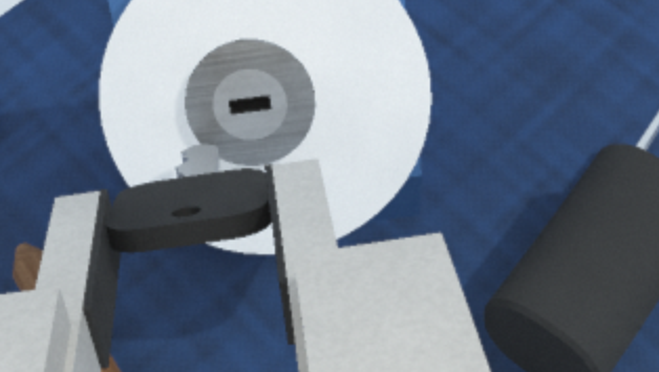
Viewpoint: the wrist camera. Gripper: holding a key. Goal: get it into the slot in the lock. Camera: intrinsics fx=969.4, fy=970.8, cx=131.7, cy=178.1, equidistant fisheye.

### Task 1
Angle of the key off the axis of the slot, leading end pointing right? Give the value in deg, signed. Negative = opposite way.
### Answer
-1
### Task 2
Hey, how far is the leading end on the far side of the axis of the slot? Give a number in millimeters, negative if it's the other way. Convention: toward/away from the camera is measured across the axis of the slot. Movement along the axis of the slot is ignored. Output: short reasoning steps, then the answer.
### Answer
Leading end at (199, 150), slot at (250, 104)
Gap along the axis ≈ 3.0 mm
Pushed straight in, it lands at (200, 144)
Its miss has a component of 46.1 px to the far side
Scale that way ≈ 5.48 px/mm
Offset = 46.1 / 5.48 = 8.4 mm
Answer: +8.4
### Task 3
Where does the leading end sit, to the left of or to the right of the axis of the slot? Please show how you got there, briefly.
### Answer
Leading end at (199, 150), slot at (250, 104)
Gap along the axis ≈ 3.0 mm
Pushed straight in, it lands at (200, 144)
Its miss has a component of 43.7 px left
Scale that way ≈ 5.79 px/mm
Offset = 43.7 / 5.79 = 7.5 mm
Answer: left
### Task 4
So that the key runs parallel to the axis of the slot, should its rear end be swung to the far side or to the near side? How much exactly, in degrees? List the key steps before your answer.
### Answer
If it were straight, the key would be seen about 21° from end-on
It's seen about 14° from end-on
Its rear end leans 21 - 14 = 7° to the near side, so its leading end points to the far side
Answer: 7° to the far side
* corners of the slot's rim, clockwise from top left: (228, 100), (269, 94), (271, 109), (230, 114)
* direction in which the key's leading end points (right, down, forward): [0.10, -0.27, 0.96]
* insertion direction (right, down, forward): [0.13, -0.38, 0.92]
